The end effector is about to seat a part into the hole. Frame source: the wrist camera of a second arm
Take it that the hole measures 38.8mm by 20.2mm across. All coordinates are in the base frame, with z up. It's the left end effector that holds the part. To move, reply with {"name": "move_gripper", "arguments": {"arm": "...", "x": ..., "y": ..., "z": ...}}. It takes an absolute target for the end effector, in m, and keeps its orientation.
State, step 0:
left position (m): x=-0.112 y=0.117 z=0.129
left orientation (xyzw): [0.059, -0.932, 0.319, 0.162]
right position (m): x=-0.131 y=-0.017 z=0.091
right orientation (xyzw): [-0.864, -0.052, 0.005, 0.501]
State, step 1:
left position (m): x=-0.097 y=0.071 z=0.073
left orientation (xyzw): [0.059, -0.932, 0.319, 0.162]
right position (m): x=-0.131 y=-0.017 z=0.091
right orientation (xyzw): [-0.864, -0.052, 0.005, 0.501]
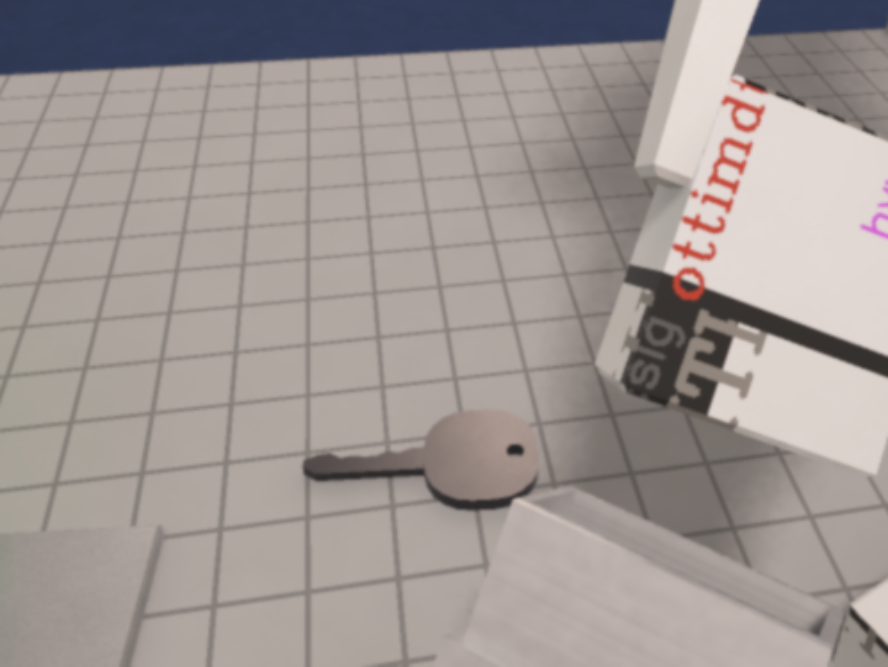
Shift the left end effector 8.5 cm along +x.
{"name": "move_gripper", "arguments": {"arm": "left", "x": -0.012, "y": 0.071, "z": 0.073}}
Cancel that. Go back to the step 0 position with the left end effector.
{"name": "move_gripper", "arguments": {"arm": "left", "x": -0.112, "y": 0.117, "z": 0.129}}
